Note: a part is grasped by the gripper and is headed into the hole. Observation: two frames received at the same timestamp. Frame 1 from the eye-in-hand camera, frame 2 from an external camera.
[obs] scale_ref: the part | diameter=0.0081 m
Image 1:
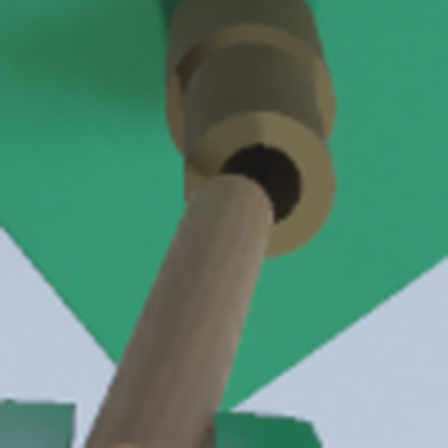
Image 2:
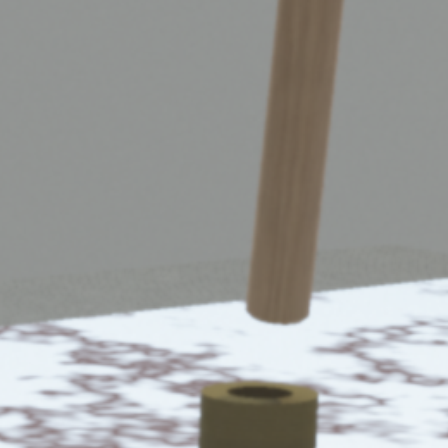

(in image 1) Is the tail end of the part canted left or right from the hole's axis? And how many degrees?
Left, 7 degrees

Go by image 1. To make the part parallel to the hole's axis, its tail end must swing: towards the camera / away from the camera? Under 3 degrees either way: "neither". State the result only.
neither

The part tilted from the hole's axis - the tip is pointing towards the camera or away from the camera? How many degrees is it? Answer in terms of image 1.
Away, 1 degree

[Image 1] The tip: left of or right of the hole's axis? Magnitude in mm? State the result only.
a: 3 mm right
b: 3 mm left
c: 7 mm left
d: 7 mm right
b
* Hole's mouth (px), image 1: (259, 185)
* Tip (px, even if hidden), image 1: (230, 214)
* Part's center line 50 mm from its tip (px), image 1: (161, 406)
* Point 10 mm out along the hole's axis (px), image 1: (262, 215)
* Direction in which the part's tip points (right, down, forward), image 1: [0.23, -0.32, 0.92]
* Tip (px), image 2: (276, 317)
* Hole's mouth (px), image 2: (259, 392)
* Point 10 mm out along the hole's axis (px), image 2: (263, 314)
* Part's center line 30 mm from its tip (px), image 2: (301, 84)
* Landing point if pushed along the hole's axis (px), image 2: (273, 396)
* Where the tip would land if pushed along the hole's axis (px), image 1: (228, 184)

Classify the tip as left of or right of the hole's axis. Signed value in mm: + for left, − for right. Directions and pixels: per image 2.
-2

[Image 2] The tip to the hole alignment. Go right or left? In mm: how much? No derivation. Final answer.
Left, 2 mm
